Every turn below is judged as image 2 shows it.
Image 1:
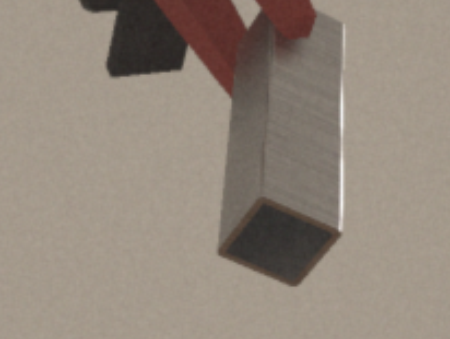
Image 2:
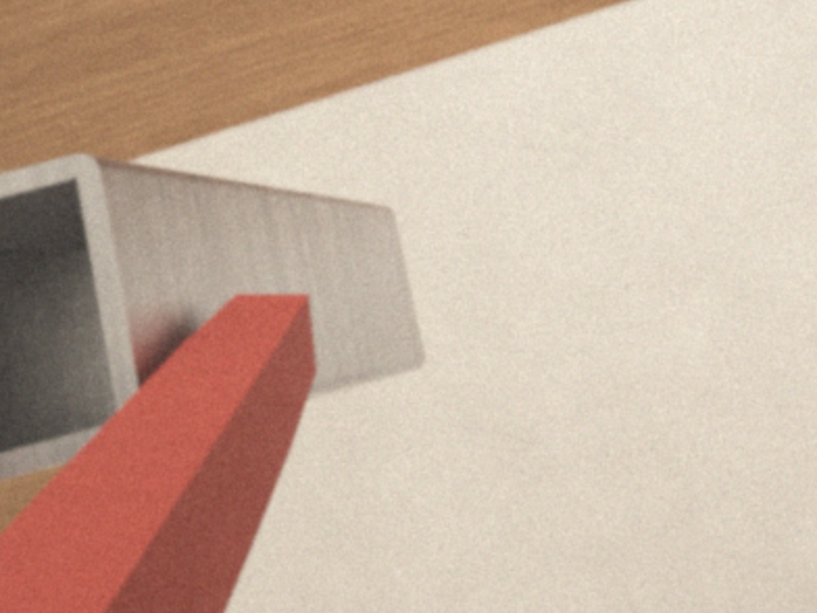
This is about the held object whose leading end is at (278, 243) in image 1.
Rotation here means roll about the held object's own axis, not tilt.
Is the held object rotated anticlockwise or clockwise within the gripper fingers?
anticlockwise
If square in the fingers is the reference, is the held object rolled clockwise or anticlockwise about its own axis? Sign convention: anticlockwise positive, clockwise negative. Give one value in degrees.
+16
